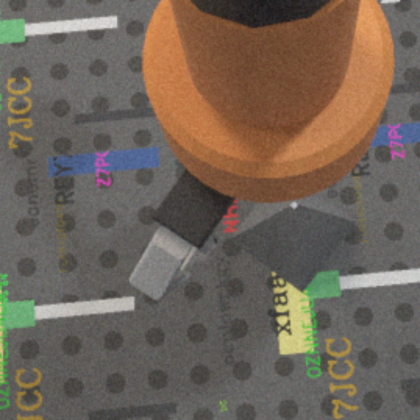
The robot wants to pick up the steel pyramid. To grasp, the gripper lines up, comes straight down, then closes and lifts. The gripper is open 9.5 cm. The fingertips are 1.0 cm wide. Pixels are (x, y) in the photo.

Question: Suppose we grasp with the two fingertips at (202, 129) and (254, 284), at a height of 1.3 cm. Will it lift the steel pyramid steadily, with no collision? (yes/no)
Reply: no
